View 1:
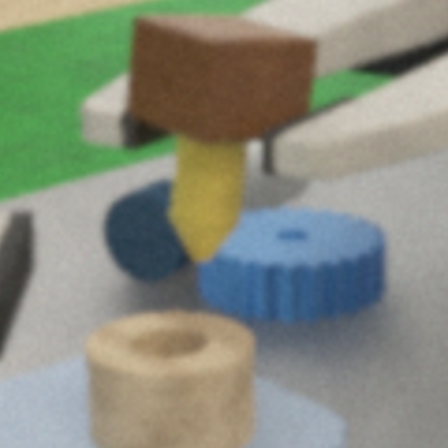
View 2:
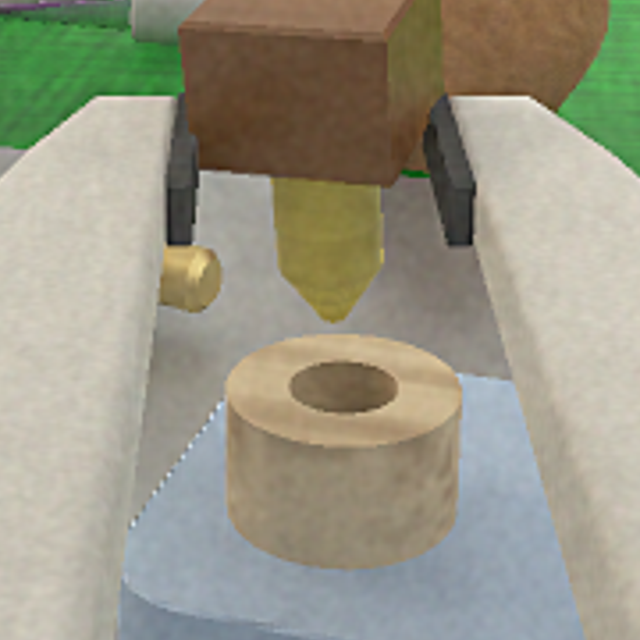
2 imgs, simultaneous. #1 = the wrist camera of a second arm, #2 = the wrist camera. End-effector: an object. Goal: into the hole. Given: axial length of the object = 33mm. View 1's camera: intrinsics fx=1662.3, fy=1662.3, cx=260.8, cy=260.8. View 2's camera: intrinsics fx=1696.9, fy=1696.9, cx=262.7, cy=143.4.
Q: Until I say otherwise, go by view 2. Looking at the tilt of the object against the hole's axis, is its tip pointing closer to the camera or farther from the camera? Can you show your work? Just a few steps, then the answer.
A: If it were straight, the object would be seen about 64° from end-on
It's seen about 58° from end-on
Its top leans 64 - 58 = 6° closer to the camera, so its tip points farther from the camera
Final answer: farther

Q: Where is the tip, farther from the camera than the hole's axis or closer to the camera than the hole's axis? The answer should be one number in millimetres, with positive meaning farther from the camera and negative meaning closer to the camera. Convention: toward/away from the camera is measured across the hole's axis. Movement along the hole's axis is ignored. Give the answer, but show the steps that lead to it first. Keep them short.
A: View 2: tip at (334, 315), hole at (343, 386)
View 1: tip at (200, 259), hole at (170, 342)
Let g be the gap along the axis, d the offset away from view 2's camera, and s the offset to the right in view 2
s ≈ -1.0 mm
In view 2 it looks 6.6 mm out along the axis: 0.88 g + 0.47 d = 6.6
In view 1 it looks 11.6 mm out along the axis: 0.93 g - 0.3 d + 0.23 s = 11.6
Solving: g = 10.8 mm, d = -6.1 mm
Final answer: -6.1

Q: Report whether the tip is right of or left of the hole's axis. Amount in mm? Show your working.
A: Tip at (334, 315), hole at (343, 386)
Gap along the axis ≈ 10.8 mm
Pushed straight in, it lands at (332, 416)
Its miss has a component of 10.6 px left
Scale that way ≈ 10.16 px/mm
Offset = 10.6 / 10.16 = 1.0 mm
Final answer: 1.0 mm left

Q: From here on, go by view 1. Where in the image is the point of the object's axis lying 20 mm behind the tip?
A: (215, 120)

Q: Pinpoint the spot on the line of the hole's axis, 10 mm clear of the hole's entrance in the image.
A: (168, 275)

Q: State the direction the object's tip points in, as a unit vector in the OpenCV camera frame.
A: [-0.11, 0.95, 0.28]

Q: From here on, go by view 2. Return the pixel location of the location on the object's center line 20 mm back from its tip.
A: (321, 125)

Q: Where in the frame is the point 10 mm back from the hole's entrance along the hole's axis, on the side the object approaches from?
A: (345, 296)

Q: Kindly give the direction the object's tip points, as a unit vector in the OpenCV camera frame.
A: [0.07, 0.89, 0.44]

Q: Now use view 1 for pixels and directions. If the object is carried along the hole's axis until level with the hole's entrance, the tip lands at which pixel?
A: (202, 330)
